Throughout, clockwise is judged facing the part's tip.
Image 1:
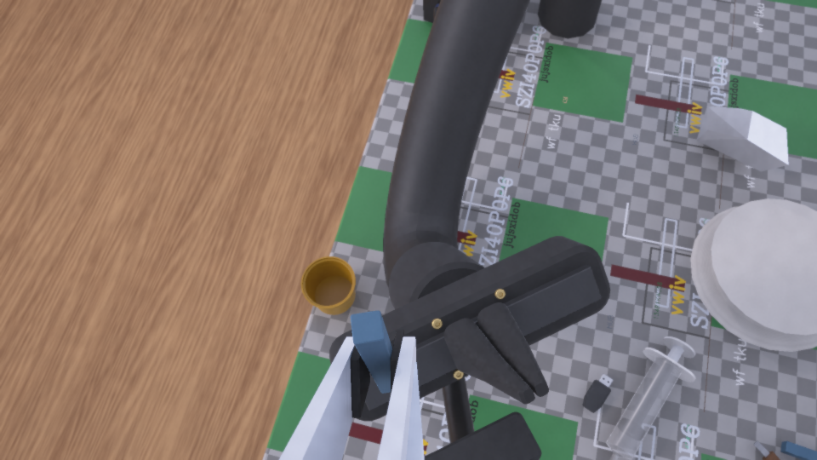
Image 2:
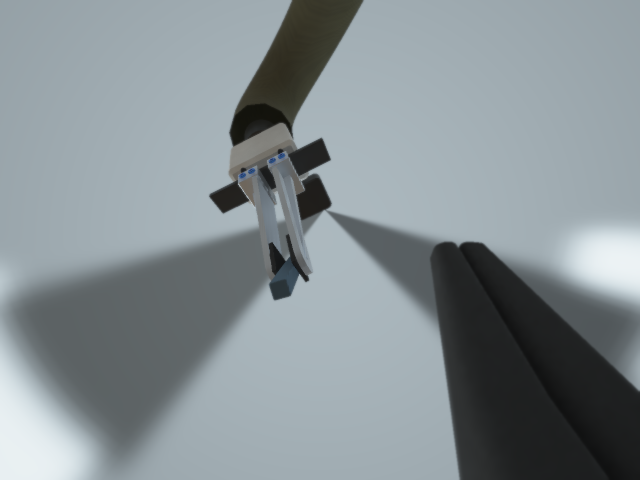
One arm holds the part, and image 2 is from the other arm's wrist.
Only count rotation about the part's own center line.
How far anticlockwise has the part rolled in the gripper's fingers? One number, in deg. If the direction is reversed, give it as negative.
-9.5
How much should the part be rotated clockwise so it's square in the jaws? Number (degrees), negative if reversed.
-9.5
